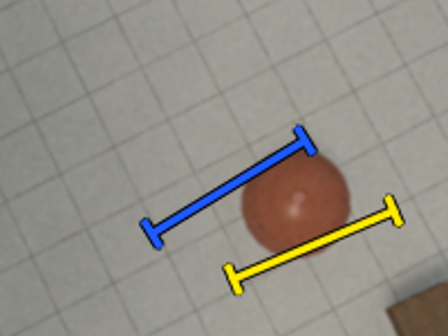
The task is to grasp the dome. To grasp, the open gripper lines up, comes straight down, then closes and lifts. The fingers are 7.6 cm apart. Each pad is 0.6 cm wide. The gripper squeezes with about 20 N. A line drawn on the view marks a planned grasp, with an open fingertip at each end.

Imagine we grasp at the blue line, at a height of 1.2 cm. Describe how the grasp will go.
A finger catches its edge, and pushes it aside.
